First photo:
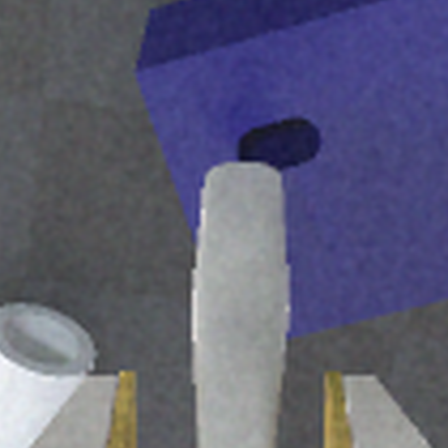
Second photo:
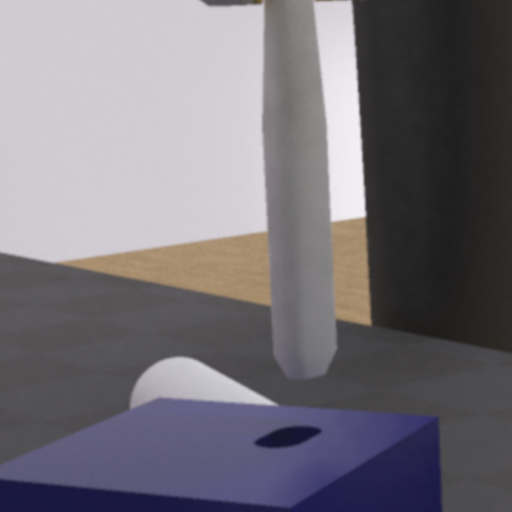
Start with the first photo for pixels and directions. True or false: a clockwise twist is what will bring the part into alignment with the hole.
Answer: False
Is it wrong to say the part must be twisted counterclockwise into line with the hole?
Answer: No
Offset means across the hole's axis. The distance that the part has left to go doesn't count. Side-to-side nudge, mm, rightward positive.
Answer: 6 mm
